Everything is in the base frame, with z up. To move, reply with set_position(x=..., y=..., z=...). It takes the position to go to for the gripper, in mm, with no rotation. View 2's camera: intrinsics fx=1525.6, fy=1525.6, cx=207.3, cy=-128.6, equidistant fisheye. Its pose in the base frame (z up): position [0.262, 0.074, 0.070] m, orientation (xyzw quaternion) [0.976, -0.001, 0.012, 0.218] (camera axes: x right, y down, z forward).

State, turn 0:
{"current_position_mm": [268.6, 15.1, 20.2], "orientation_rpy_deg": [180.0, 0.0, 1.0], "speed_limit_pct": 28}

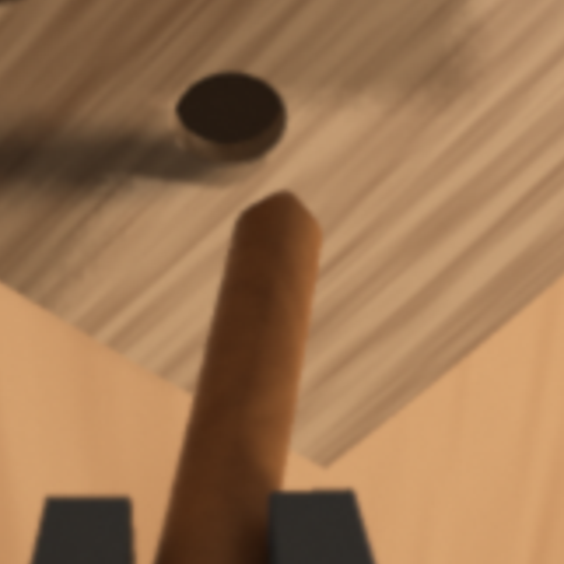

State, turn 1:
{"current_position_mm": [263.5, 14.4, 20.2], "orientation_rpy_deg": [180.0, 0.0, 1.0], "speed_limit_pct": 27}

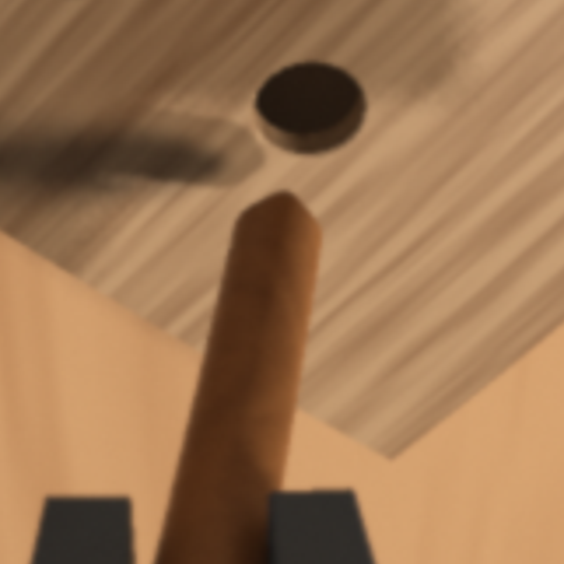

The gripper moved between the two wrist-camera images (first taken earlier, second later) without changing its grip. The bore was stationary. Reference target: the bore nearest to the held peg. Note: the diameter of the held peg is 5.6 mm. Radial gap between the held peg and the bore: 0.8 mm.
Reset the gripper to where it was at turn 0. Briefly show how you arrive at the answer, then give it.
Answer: Now at [263.5, 14.4, 20.2]
Move by [5.1, 0.7, 0.0]
x: 263.5 + 5.1 = 268.6
y: 14.4 + 0.7 = 15.1
z: 20.2 + 0.0 = 20.2
So: set_position(x=268.6, y=15.1, z=20.2)
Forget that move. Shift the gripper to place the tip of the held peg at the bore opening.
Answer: set_position(x=265.2, y=18.7, z=16.1)
